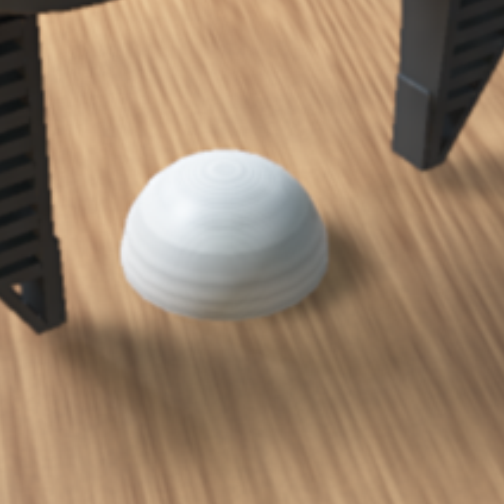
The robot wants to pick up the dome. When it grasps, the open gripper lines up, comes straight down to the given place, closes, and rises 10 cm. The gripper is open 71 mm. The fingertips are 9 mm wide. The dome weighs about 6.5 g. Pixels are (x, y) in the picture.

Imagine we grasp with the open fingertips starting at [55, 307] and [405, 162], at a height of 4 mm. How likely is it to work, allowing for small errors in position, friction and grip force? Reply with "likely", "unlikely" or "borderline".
likely
